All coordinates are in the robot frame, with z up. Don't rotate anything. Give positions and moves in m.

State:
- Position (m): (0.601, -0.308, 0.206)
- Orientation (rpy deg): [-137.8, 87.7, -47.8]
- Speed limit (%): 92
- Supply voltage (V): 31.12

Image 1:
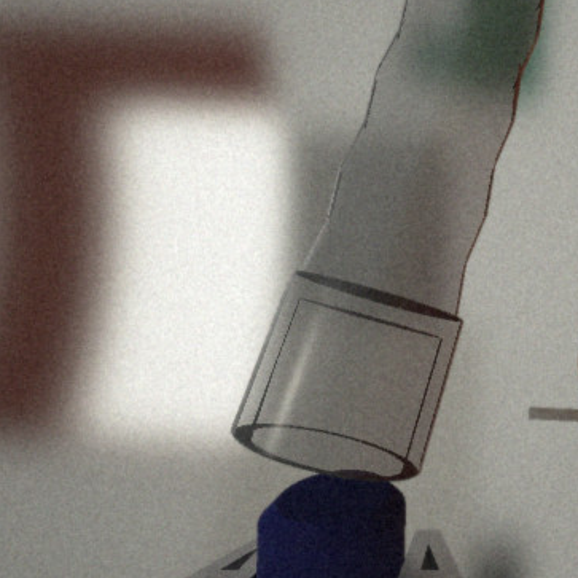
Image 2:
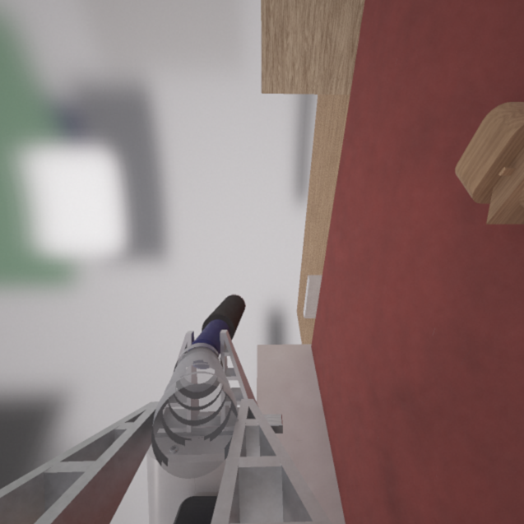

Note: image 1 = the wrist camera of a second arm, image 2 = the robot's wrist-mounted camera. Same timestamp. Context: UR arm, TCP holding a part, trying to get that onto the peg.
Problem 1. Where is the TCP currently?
(0.601, -0.308, 0.206)
